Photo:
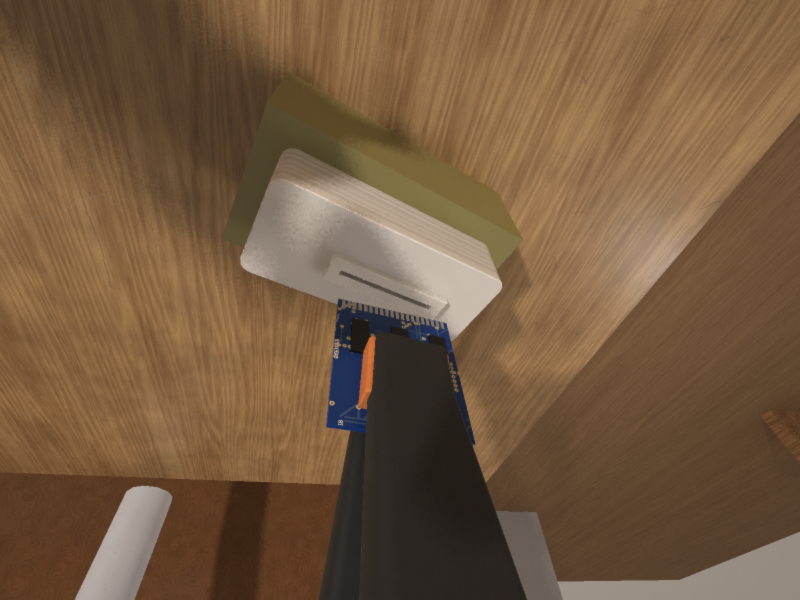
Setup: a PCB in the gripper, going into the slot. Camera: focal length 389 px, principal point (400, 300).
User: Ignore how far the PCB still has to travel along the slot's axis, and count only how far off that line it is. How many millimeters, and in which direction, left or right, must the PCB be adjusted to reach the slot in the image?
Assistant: 2.0 mm, left
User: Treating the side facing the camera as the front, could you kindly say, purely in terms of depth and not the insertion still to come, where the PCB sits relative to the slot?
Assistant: In front of it
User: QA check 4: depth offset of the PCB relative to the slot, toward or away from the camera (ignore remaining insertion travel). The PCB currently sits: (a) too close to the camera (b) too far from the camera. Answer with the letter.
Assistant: a
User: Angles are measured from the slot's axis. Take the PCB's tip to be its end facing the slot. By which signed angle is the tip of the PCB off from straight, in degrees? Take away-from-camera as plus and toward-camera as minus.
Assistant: +3°
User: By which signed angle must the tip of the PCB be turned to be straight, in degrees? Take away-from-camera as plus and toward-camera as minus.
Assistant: -3°
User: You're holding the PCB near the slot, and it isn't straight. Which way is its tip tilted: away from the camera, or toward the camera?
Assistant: away
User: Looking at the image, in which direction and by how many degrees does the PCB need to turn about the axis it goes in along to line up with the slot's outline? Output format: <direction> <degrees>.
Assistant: clockwise 11
